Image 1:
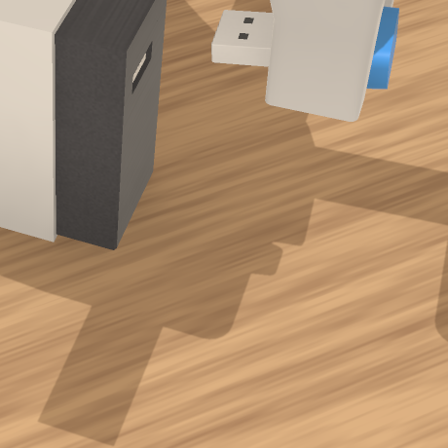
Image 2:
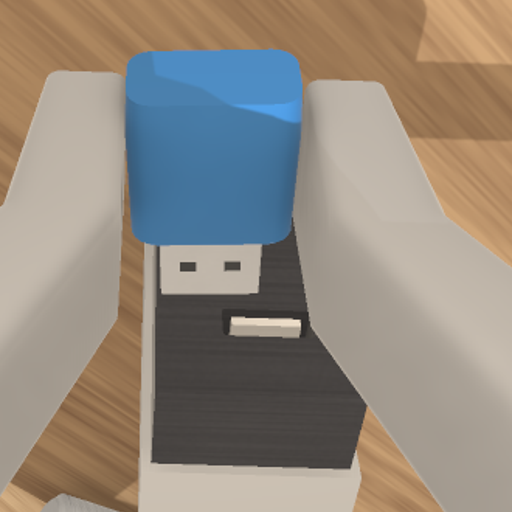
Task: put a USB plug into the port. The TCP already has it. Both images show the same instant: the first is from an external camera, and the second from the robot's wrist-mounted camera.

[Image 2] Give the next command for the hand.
Tilt the USB plug's rear end 2° right and 8° away from the camera, pivoting on its leading end. Shift the USB plug 0.82 cm right and 0.61 cm away from the camera. Then slide it straight in.
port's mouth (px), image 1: [142, 67]
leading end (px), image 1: [217, 35]
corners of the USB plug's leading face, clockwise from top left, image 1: [223, 9], [224, 27], [211, 63], [210, 44]
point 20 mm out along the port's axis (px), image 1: [239, 90]
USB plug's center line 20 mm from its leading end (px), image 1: [320, 43]
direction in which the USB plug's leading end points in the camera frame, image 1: [-0.94, -0.13, 0.32]
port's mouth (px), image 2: [267, 322]
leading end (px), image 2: [209, 280]
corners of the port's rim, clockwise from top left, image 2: [221, 308], [309, 311], [314, 338], [223, 335]
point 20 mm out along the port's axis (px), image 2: [284, 212]
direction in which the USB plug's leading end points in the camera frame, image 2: [0.03, 0.73, 0.68]
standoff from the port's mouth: 1.25 cm
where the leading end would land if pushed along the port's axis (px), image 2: [202, 347]
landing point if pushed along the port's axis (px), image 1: [157, 22]
